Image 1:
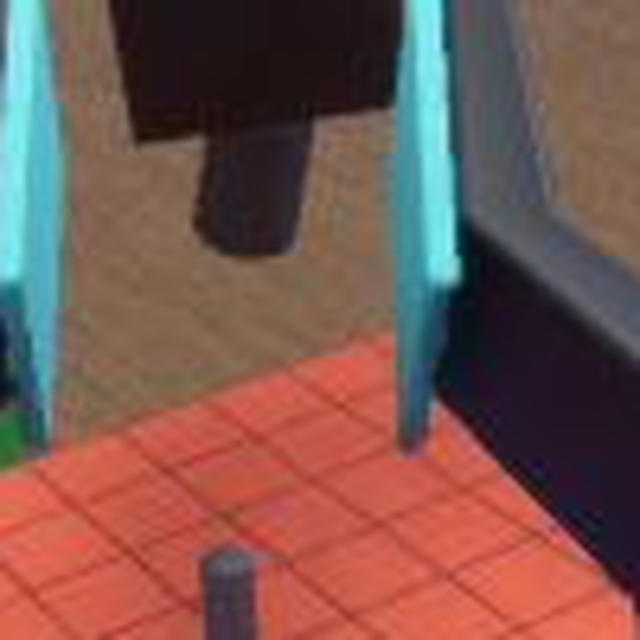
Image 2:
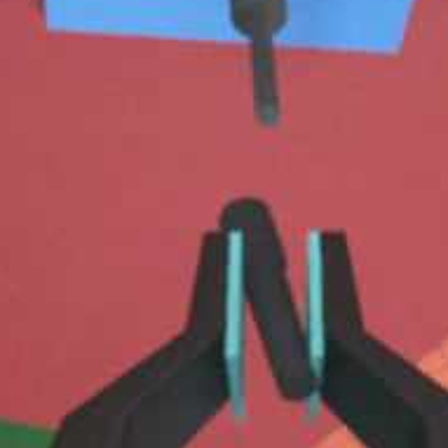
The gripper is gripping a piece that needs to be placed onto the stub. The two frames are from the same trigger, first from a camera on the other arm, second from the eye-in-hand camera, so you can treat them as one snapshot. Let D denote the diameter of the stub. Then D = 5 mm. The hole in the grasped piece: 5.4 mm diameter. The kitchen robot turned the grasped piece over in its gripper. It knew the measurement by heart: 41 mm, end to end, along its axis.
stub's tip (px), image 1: (224, 553)
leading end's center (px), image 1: (243, 232)
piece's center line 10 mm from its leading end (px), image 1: (258, 136)
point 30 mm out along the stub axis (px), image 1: (201, 259)
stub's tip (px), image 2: (268, 119)
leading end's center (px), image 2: (244, 218)
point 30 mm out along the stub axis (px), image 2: (278, 232)
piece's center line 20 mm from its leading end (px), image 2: (268, 291)
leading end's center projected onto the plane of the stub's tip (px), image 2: (237, 105)
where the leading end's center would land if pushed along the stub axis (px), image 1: (264, 516)
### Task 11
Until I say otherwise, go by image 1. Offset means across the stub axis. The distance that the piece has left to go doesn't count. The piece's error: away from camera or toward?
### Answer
Away from the camera.
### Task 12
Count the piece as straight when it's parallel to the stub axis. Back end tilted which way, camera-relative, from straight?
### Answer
Toward the camera.
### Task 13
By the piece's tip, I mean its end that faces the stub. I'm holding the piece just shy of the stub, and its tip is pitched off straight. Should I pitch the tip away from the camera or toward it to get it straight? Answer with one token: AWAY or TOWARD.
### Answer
TOWARD
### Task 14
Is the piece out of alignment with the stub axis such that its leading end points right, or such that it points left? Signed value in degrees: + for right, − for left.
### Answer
-10.8
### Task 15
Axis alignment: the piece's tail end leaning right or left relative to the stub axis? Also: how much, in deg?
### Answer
10.8° right
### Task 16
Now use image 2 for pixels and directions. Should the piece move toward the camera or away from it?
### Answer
away
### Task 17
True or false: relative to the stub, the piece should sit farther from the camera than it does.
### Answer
True
